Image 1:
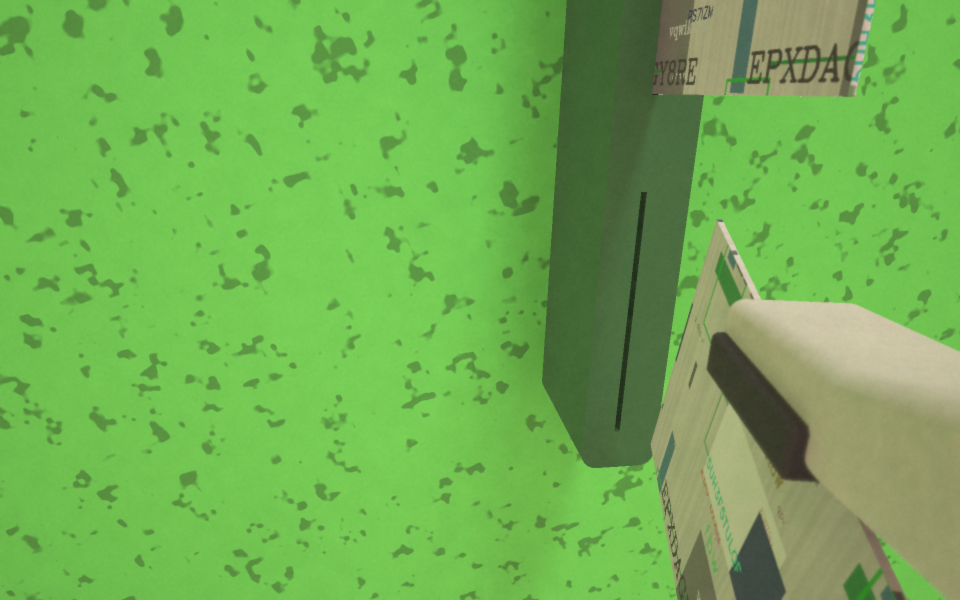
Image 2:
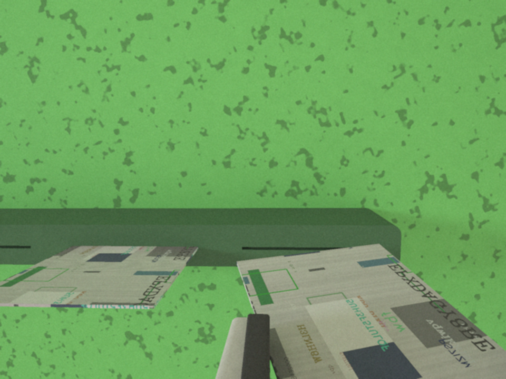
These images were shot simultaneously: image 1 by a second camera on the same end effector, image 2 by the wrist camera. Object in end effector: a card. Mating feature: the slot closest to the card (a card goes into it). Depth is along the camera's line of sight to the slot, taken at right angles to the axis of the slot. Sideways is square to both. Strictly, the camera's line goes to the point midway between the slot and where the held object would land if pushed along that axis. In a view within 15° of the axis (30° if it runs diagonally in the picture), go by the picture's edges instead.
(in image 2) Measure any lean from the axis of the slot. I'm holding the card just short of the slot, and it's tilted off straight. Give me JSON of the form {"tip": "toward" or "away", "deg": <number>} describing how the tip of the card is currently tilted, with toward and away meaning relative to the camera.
{"tip": "toward", "deg": 18}
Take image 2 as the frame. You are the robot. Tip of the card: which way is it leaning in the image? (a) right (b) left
b
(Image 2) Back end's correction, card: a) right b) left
b
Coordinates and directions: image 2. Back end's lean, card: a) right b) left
a
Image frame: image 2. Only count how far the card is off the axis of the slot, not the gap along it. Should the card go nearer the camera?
No
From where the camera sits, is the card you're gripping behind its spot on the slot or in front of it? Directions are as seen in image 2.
In front
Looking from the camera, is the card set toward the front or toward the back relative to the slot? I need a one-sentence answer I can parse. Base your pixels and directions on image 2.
It is set toward the front.
